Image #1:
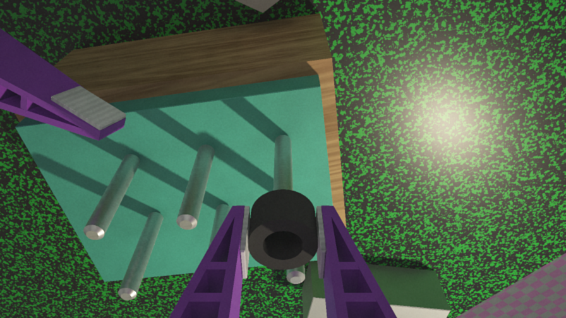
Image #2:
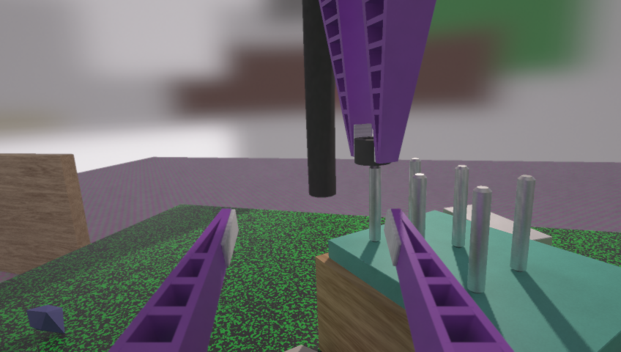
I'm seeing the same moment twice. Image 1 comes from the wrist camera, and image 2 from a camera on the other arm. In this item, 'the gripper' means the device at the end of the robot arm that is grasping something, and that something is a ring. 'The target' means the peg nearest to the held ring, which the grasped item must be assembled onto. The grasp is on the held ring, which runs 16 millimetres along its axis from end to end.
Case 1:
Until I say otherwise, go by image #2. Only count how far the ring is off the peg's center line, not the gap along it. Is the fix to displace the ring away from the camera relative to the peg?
Yes

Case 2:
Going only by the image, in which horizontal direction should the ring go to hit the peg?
Rightward

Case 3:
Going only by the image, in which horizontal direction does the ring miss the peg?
Leftward

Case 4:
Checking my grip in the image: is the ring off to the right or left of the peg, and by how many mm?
Left, 1 mm
